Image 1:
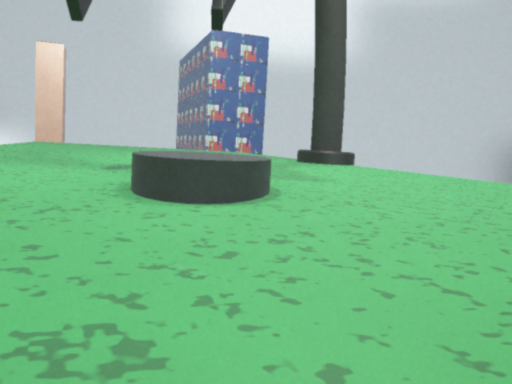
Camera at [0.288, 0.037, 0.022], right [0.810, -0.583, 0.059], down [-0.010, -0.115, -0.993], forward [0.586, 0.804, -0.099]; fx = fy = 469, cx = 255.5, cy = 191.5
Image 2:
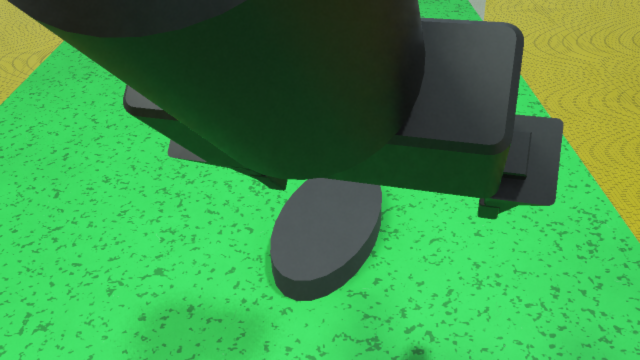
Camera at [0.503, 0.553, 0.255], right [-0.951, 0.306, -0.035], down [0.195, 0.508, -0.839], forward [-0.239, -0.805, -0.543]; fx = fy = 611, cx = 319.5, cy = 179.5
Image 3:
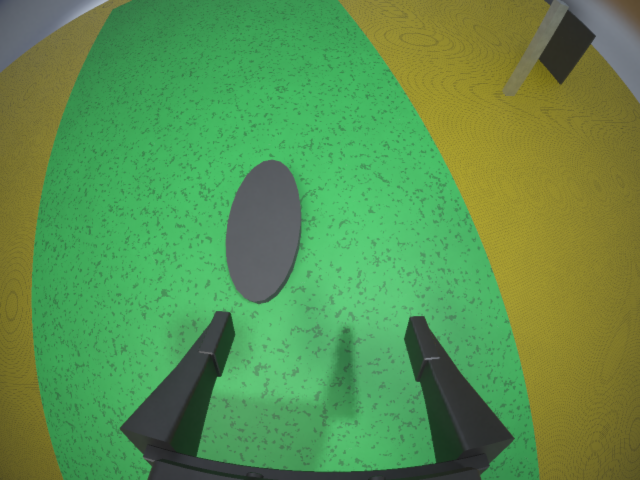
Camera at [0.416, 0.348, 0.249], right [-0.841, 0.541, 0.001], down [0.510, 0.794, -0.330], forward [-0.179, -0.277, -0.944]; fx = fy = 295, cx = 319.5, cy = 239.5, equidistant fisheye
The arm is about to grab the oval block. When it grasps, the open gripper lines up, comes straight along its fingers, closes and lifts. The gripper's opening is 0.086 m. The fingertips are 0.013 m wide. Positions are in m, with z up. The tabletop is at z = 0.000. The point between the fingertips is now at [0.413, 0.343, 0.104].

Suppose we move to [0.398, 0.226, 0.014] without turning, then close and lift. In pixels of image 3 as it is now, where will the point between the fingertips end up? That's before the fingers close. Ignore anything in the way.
[262, 209]

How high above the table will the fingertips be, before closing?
0.014 m

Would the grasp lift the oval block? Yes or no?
Yes
